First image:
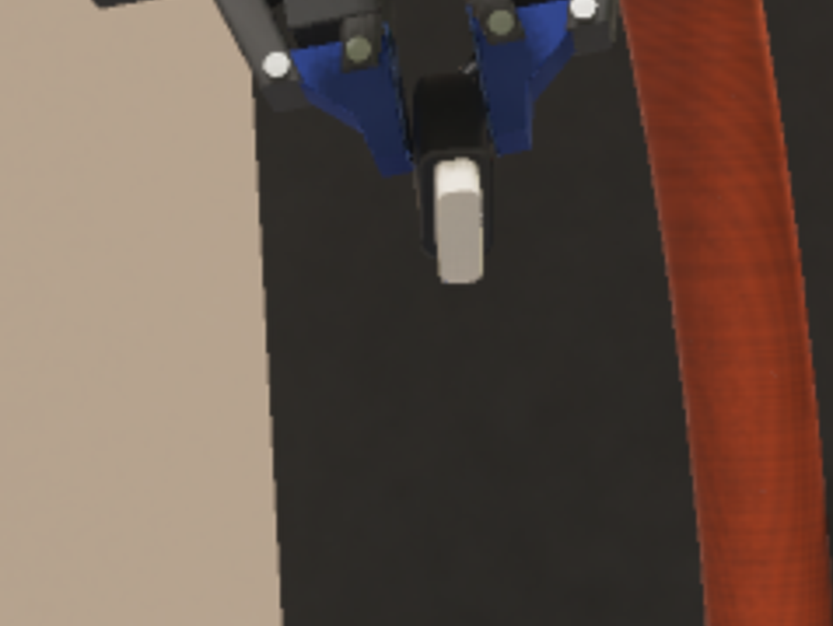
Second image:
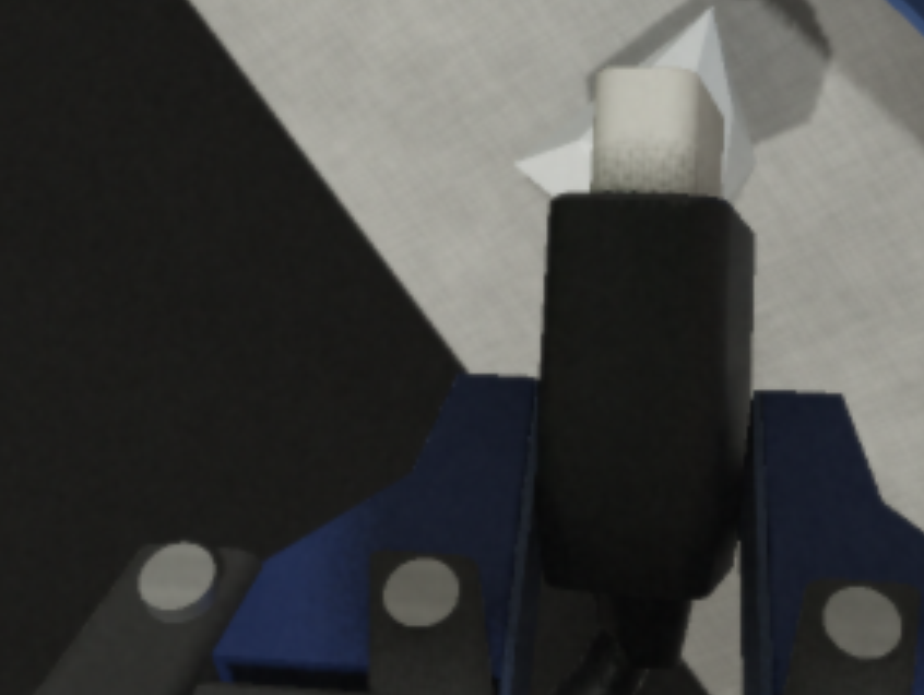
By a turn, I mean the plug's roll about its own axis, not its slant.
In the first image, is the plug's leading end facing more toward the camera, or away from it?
Toward

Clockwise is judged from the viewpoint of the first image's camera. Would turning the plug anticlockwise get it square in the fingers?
Yes

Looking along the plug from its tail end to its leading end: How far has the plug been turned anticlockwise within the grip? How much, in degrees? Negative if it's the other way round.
9

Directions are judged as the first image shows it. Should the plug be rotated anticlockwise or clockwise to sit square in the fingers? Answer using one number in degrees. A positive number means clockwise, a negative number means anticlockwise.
-9

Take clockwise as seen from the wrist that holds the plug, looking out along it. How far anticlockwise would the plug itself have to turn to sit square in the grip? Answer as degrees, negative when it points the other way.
-9
